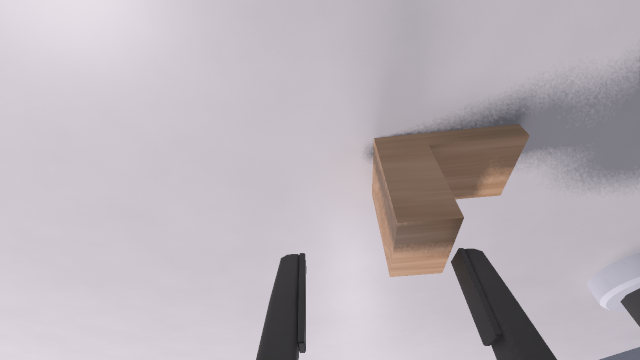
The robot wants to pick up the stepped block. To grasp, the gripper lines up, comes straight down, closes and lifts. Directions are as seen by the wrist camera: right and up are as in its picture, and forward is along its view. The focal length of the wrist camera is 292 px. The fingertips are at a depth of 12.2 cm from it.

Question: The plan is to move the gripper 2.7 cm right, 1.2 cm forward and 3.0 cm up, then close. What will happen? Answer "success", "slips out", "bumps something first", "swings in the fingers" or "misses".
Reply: success

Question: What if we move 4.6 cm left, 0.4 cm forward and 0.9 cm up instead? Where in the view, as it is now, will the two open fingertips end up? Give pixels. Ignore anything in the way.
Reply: (198, 234) and (342, 230)

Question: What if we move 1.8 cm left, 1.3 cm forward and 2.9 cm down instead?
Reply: (267, 315) and (401, 311)

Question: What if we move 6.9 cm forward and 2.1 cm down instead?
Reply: (310, 262) and (405, 259)
